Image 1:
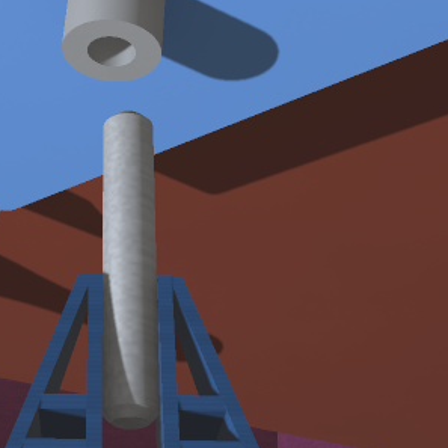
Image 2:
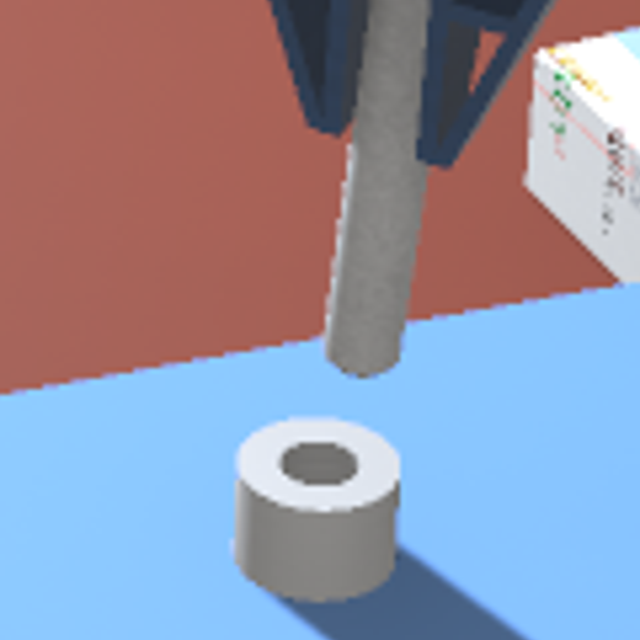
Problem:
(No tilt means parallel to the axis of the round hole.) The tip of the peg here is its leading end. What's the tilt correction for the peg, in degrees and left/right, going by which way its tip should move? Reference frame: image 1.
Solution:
4° right

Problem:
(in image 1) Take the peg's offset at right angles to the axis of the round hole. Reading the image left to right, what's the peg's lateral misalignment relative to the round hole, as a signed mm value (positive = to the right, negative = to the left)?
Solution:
+2.9 mm

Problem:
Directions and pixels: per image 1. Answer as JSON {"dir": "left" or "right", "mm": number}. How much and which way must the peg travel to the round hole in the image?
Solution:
{"dir": "left", "mm": 2.9}
